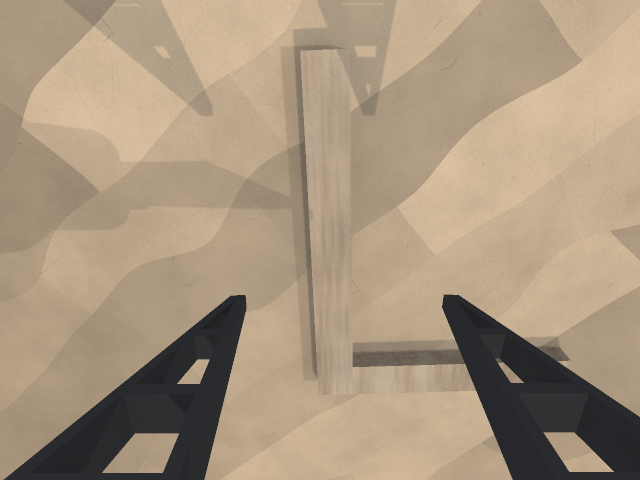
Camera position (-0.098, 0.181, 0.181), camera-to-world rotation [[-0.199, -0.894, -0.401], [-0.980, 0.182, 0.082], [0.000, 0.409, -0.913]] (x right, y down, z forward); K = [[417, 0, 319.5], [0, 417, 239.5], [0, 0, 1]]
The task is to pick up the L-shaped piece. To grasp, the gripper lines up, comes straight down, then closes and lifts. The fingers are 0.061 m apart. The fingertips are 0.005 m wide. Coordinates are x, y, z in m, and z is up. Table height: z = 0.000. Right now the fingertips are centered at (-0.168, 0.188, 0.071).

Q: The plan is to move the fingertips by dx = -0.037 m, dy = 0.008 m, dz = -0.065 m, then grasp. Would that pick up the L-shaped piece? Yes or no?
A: Yes

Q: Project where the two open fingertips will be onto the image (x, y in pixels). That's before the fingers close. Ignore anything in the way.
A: (272, 295) and (396, 294)

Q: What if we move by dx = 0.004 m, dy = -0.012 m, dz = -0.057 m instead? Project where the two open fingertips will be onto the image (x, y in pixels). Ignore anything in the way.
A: (293, 217) and (435, 216)

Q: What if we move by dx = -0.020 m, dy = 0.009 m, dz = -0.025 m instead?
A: (247, 313) and (405, 313)

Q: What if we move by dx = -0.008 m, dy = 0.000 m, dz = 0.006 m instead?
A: (249, 335) and (450, 334)

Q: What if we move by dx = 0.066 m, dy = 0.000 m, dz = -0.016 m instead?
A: (192, 76) and (408, 76)

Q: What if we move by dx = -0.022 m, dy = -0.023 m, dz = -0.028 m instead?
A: (329, 300) and (487, 299)

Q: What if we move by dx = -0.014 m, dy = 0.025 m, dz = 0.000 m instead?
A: (184, 350) and (369, 349)

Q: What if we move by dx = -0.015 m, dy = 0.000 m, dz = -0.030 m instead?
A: (269, 291) and (425, 291)

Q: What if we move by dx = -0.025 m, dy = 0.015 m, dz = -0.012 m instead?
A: (229, 348) and (396, 348)
